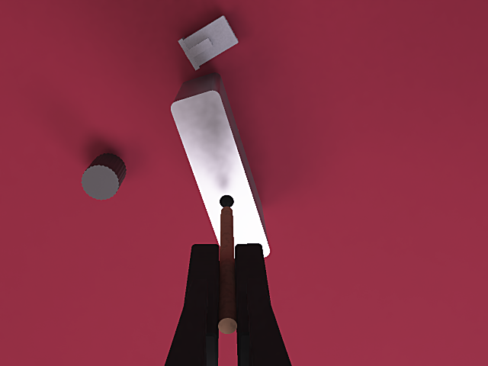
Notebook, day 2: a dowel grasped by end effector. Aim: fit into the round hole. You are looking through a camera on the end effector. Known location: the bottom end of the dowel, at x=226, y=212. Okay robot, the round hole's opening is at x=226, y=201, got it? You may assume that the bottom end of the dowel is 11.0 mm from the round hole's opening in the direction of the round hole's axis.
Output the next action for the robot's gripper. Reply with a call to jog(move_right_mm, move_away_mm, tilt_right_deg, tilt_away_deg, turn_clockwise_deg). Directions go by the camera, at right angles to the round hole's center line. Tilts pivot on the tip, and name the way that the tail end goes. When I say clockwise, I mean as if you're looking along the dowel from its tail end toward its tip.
jog(0.0, 0.5, 0, 0, 0)
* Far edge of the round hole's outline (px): x=226, y=208
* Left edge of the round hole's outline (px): x=219, y=201
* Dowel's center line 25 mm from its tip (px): x=227, y=244
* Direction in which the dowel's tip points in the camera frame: [-0.04, -0.34, 0.94]
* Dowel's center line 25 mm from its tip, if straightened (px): x=226, y=244
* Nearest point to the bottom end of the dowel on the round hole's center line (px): x=226, y=213
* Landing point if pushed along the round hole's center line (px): x=226, y=200
